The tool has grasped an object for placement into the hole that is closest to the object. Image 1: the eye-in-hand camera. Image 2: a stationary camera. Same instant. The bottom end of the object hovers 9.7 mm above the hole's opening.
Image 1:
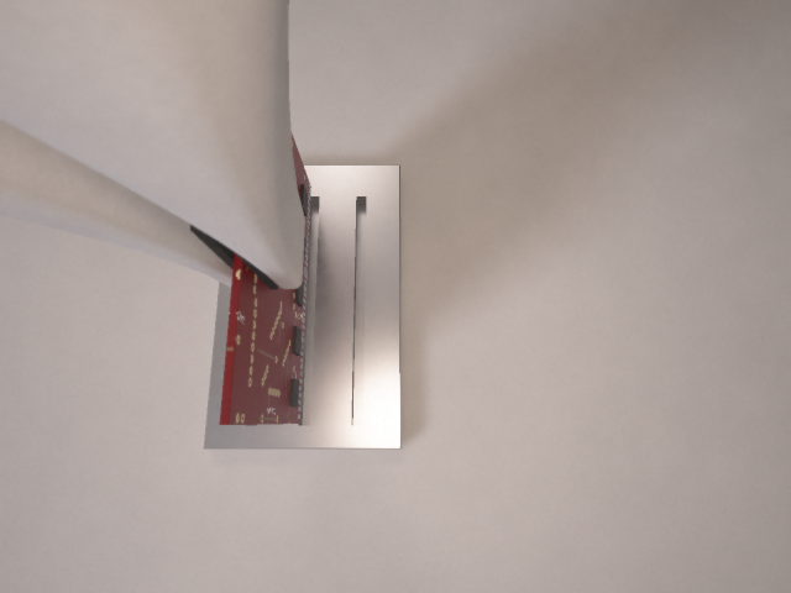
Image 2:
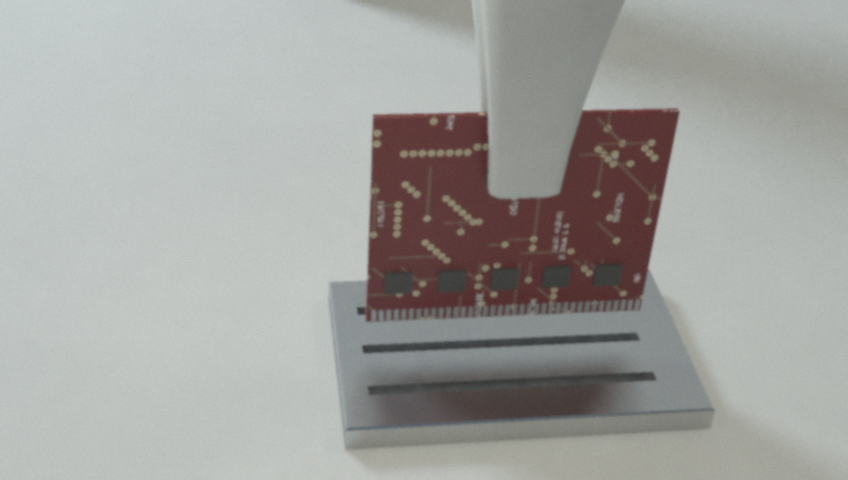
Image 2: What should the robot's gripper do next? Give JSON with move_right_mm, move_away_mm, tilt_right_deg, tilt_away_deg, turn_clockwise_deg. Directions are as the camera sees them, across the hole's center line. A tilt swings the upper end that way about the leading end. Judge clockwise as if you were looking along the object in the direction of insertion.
{"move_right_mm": 0.4, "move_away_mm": -0.2, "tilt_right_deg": 0, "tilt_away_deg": 0, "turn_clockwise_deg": 0}
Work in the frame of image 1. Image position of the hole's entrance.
(309, 304)
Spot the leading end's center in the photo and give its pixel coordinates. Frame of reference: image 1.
(303, 297)
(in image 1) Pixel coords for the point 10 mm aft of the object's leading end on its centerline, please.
(297, 289)
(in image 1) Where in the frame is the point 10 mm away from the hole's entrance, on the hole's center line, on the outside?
(304, 296)
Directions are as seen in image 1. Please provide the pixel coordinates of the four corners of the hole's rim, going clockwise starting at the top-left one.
(309, 196), (319, 196), (310, 425), (298, 425)
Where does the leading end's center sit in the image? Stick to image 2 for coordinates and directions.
(504, 314)
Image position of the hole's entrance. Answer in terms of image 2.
(502, 342)
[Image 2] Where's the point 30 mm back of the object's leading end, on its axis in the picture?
(515, 223)
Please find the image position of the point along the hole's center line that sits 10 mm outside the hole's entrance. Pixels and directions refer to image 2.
(506, 314)
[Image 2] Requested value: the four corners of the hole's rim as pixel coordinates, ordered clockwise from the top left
(361, 345), (636, 332), (640, 340), (363, 353)
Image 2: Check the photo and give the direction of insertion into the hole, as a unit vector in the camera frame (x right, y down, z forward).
[-0.05, 0.81, 0.58]
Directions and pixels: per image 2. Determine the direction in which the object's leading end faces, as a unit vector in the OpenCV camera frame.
[-0.05, 0.81, 0.58]
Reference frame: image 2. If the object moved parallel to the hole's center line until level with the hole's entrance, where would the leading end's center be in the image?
(501, 342)
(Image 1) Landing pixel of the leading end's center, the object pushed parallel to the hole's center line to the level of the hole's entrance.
(308, 305)
